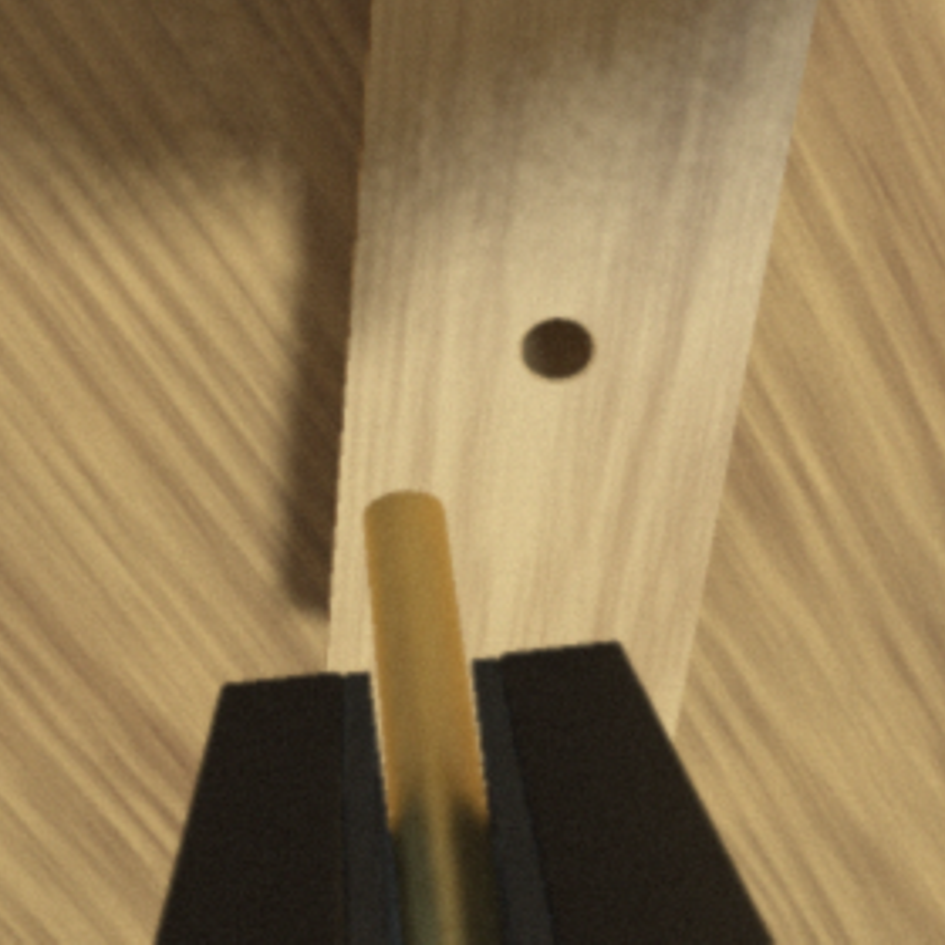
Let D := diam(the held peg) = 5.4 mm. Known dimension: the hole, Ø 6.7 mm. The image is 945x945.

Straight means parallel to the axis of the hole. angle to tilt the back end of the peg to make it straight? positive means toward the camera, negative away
+18.2°
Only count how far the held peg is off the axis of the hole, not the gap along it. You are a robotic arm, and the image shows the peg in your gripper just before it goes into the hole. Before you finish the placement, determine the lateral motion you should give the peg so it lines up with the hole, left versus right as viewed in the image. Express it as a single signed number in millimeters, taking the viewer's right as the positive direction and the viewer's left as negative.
+13.0 mm
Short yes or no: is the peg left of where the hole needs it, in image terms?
Yes
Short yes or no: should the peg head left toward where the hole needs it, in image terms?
No
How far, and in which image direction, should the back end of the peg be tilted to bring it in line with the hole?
3.2° to the left
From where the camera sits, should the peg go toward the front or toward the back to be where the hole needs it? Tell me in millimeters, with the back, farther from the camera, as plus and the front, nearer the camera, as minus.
+14.9 mm
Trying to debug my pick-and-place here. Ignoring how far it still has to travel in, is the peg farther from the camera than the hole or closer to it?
Closer
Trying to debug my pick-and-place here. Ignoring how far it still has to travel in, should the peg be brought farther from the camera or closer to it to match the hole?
Farther
